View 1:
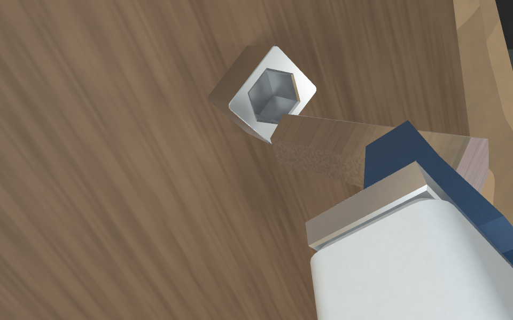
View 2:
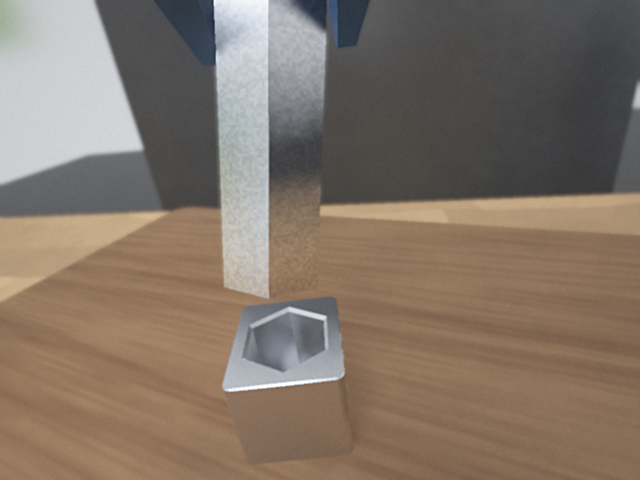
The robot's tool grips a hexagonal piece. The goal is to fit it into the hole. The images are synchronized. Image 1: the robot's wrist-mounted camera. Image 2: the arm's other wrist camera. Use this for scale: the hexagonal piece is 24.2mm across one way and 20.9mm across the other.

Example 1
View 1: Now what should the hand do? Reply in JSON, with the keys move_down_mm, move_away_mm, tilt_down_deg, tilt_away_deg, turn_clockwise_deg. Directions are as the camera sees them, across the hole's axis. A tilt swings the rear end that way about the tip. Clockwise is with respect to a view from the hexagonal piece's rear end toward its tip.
{"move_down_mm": -15.7, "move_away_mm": 3.0, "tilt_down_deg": 7, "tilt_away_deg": -13, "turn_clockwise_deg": 1}
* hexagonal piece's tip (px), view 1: (291, 139)
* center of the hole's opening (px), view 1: (275, 97)
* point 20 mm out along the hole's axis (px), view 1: (295, 102)
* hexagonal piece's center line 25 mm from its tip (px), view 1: (337, 148)
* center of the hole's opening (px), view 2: (286, 336)
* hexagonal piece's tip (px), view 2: (273, 278)
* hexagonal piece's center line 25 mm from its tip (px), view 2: (273, 173)
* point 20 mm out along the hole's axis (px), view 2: (275, 283)
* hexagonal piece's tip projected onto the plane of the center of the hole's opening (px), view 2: (293, 373)
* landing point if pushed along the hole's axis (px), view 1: (259, 125)
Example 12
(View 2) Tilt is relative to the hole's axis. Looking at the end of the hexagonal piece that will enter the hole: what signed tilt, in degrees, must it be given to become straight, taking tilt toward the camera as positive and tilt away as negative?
-10°
